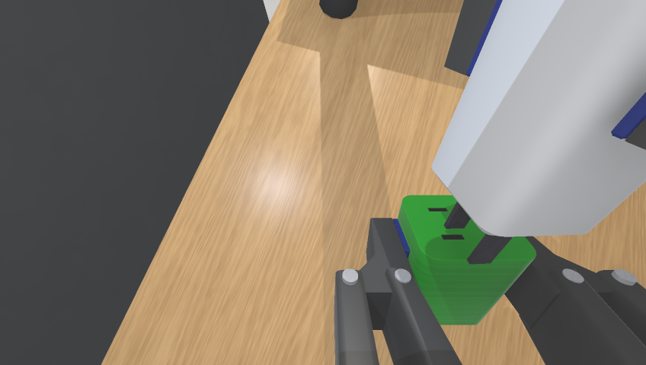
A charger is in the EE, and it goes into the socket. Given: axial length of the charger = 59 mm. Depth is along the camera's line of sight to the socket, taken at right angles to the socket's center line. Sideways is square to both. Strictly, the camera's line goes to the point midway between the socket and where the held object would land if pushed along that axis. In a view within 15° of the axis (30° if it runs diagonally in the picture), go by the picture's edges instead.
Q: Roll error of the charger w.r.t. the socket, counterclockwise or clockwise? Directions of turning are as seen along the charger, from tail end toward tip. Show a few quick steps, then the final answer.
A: Across its tip, its midline runs from (452, 225) to (479, 264)
Matched to the socket, that would run from (454, 225) to (476, 264)
So it's rolled about 6° counterclockwise
So: counterclockwise

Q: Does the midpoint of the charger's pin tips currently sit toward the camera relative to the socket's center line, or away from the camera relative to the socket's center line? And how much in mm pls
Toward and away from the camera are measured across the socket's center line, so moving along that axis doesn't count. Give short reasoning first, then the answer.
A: Tip at (464, 243), socket at (444, 222)
Gap along the axis ≈ 2.7 mm
Pushed straight in, it lands at (461, 249)
Its miss has a component of 17.4 px toward the camera
Scale that way ≈ 2.09 px/mm
Offset = 17.4 / 2.09 = 8.3 mm
So: toward, 8.3 mm

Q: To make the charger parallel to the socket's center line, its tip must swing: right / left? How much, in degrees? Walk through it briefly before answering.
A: Tip at (464, 243)
50 mm back along its center line: (593, 57)
If it were straight, that would be at (566, 56)
The difference has a component of 28.2 px right
At about 7.62 px/mm, that's 28.2 / 7.62 = 3.7 mm
Its tail end leans asin(3.7 / 50) = 4° that way, so its tip points left
So: right, 4°
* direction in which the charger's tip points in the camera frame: [-0.09, 0.79, 0.60]
